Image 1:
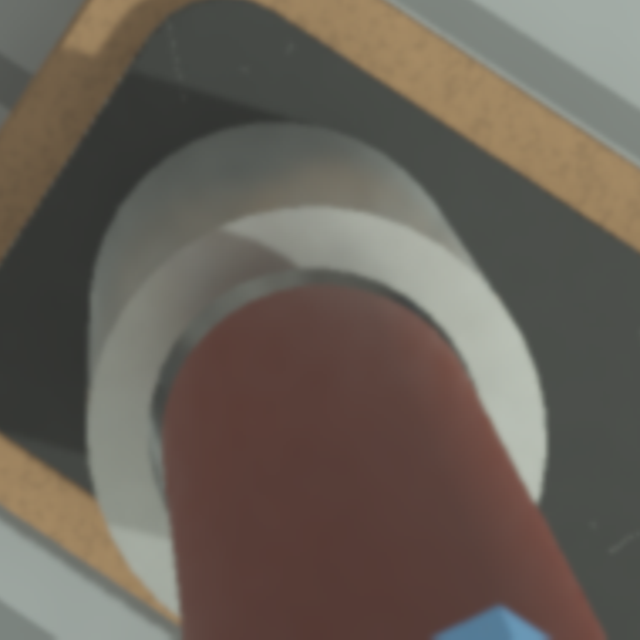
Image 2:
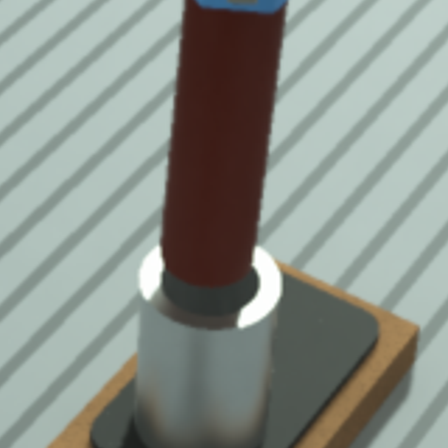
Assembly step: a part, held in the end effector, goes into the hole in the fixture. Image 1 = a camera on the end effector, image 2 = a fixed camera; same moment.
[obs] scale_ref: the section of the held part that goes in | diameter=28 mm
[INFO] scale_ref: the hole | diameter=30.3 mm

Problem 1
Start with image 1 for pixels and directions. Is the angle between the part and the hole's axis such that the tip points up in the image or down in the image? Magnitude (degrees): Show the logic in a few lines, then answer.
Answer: Tip at (320, 439)
30 mm back along its center line: (353, 545)
If it were straight, that would be at (348, 530)
The difference has a component of 14.4 px down in the image
At about 12.99 px/mm, that's 14.4 / 12.99 = 1.1 mm
Its tail end leans asin(1.1 / 30) = 2° that way, so its tip points up in the image
Answer: 2 degrees up

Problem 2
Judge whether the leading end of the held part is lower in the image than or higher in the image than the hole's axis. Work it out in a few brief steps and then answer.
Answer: Tip at (320, 439), hole at (315, 436)
Gap along the axis ≈ 8.3 mm
Pushed straight in, it lands at (314, 417)
Its miss has a component of 18.4 px up in the image
Scale that way ≈ 11.17 px/mm
Offset = 18.4 / 11.17 = 1.6 mm
Answer: Higher

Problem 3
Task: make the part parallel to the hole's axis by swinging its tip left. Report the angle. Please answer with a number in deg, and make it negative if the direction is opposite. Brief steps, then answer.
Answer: Tip at (320, 439)
30 mm back along its center line: (353, 545)
If it were straight, that would be at (348, 530)
The difference has a component of 5.3 px right
At about 12.96 px/mm, that's 5.3 / 12.96 = 0.4 mm
Its tail end leans asin(0.4 / 30) = 1° that way, so its tip points left
Answer: -1
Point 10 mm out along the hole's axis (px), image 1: (323, 463)
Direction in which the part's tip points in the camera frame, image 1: [0.04, -0.01, 1.00]
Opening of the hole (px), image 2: (210, 280)
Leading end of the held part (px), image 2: (206, 259)
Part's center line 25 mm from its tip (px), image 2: (213, 193)
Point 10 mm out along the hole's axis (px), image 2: (212, 254)
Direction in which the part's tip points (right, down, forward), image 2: [-0.08, 0.83, 0.55]
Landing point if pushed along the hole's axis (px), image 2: (204, 280)
